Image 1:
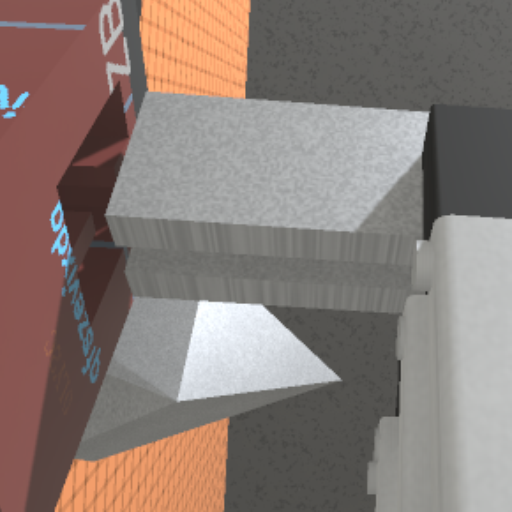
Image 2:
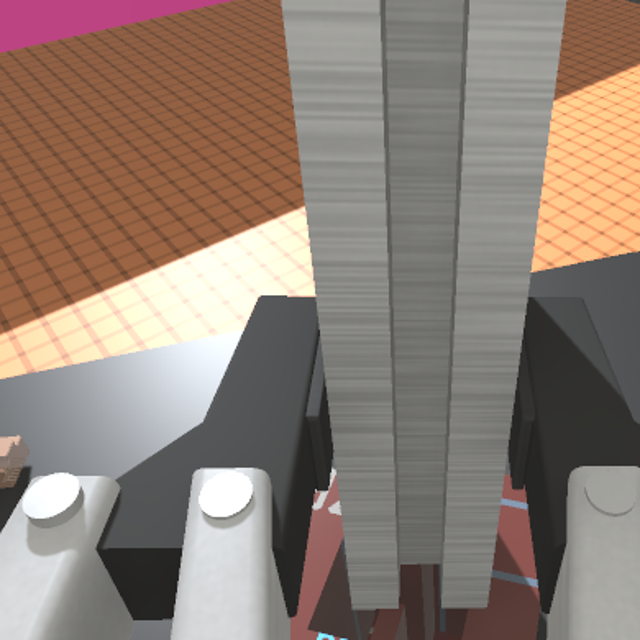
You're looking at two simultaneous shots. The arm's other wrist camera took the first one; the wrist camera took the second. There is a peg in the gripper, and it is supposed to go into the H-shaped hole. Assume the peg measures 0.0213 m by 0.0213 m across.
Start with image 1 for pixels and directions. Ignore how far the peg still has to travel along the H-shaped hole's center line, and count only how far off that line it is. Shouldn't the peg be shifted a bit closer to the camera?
Yes
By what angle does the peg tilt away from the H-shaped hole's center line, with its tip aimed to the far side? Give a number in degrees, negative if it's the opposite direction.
-1
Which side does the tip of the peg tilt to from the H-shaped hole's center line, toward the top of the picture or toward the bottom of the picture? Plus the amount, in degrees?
2° up
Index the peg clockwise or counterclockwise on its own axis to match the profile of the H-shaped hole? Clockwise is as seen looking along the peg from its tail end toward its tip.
Clockwise
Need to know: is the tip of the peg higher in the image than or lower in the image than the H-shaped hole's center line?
Higher
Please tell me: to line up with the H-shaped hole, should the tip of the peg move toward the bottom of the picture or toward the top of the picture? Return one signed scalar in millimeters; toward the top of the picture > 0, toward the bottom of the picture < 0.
-0.9
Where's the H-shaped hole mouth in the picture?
(105, 199)
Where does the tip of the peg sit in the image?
(139, 194)
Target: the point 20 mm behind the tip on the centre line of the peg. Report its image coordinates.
(277, 204)
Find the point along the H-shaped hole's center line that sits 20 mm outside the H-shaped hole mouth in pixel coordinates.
(249, 204)
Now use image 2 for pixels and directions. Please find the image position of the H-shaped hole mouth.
(402, 574)
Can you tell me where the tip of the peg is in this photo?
(420, 545)
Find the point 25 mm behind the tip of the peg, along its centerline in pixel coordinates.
(421, 454)
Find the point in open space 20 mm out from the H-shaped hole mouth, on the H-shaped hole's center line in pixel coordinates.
(396, 505)
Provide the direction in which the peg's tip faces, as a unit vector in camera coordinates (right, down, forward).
[-0.03, 0.79, 0.61]
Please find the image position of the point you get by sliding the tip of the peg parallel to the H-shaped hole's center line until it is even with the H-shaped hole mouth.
(421, 555)
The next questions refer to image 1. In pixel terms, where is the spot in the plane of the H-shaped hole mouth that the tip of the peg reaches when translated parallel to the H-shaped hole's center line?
(116, 193)
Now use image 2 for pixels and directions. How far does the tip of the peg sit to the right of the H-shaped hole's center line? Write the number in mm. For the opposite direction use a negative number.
3.4
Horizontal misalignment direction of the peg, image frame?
right
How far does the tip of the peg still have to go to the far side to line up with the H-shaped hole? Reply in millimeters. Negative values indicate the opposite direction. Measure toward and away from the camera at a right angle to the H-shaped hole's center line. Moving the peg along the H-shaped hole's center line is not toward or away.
-2.9
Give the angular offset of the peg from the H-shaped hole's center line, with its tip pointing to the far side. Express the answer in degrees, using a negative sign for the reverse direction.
1
